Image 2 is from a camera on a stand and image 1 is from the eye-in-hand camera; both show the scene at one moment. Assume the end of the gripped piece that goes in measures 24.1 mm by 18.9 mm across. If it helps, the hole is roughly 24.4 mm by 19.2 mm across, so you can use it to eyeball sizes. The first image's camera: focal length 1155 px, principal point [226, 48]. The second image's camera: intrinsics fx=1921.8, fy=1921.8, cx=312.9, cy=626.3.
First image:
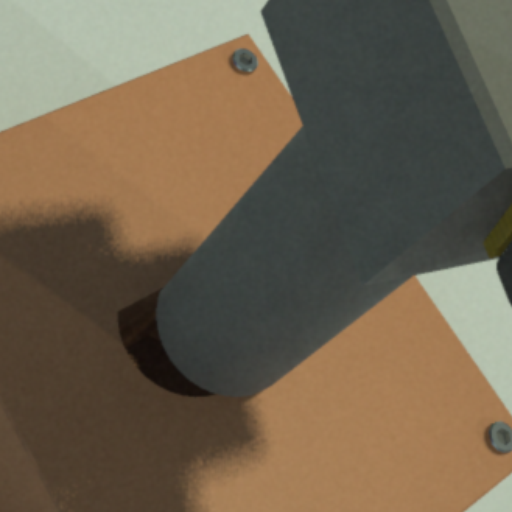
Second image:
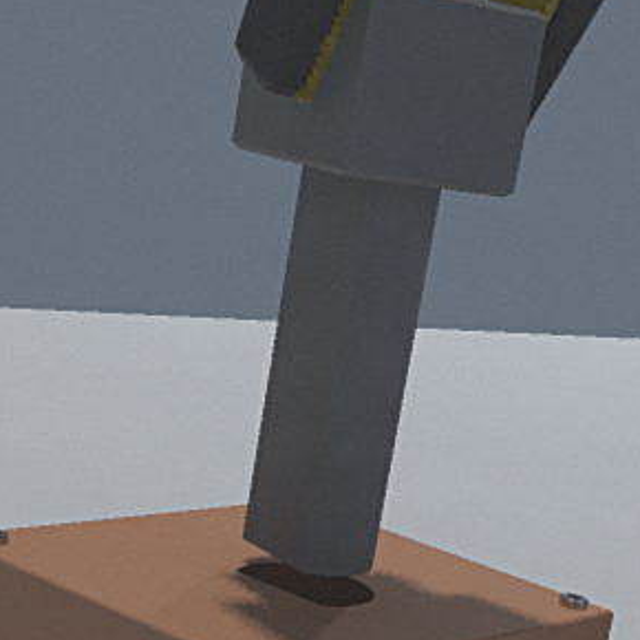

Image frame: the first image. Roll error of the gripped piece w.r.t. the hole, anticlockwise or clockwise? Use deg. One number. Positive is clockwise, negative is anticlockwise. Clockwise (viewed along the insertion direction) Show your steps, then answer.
Across its tip, its midline runs from [210, 266] to [246, 378]
Matched to the hole, that would run from [197, 271] to [260, 373]
So it's rolled about 16° clockwise
So: +16

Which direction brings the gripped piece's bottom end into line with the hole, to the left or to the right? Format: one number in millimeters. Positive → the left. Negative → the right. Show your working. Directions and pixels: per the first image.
Tip at [228, 321], hole at [190, 321]
Gap along the axis ≈ 3.7 mm
Pushed straight in, it lands at [220, 329]
Its miss has a component of 30.2 px to the right
Scale that way ≈ 5.86 px/mm
Offset = 30.2 / 5.86 = 5.2 mm
So: +5.2

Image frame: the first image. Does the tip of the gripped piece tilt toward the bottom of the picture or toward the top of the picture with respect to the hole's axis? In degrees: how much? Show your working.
Tip at [228, 321]
50 mm back along its center line: [368, 186]
If it were straight, that would be at [366, 183]
The difference has a component of 2.6 px toward the bottom of the picture
At about 7.04 px/mm, that's 2.6 / 7.04 = 0.4 mm
Its top leans asin(0.4 / 50) = 0° that way
So: 0 degrees

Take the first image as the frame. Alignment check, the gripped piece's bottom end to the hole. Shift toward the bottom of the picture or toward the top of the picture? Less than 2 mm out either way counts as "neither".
neither

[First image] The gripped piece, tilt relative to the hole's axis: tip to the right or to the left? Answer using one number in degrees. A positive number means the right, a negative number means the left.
0

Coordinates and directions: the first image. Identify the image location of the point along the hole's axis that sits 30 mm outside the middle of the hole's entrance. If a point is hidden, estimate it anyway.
[259, 247]

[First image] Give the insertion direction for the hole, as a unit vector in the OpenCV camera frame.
[-0.35, 0.53, 0.77]

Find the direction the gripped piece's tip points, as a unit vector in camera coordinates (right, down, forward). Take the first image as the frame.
[-0.36, 0.52, 0.77]

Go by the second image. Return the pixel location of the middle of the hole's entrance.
[304, 584]

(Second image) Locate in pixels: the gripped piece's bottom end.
[304, 555]

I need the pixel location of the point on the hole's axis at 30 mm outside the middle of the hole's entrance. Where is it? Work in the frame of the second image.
[333, 413]

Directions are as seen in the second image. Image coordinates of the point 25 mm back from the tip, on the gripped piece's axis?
[328, 414]

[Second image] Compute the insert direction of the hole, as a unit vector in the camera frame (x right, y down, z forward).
[-0.16, 0.94, 0.29]

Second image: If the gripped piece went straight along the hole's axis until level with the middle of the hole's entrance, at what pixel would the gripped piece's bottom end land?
[300, 575]
